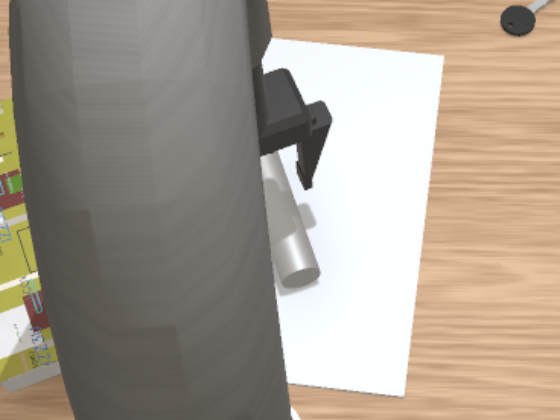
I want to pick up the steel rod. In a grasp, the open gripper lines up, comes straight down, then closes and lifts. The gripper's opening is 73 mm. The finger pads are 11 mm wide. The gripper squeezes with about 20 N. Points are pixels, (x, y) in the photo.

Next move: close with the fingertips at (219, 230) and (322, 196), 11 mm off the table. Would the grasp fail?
No
